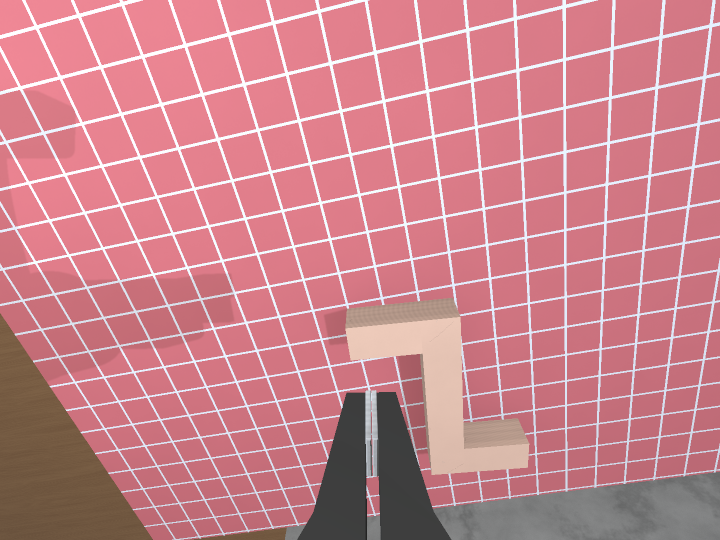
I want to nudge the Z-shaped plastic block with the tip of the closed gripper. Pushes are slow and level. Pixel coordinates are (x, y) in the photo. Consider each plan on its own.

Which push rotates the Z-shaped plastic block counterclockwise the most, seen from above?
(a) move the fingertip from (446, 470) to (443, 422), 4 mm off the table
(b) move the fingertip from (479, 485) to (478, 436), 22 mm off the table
(b)

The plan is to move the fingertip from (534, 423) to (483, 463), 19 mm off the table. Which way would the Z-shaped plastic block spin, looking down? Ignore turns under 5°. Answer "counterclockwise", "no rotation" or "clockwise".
clockwise

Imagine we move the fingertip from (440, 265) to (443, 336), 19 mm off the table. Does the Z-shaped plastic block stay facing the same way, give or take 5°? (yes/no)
yes

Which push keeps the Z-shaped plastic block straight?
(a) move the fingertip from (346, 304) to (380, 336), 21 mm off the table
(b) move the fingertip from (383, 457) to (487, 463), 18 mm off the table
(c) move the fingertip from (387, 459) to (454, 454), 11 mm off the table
(a)

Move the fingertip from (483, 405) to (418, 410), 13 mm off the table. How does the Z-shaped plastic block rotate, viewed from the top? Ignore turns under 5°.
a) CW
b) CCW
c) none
a

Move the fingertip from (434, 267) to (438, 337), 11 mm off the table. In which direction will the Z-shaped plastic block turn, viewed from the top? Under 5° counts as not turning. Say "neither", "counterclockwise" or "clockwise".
neither
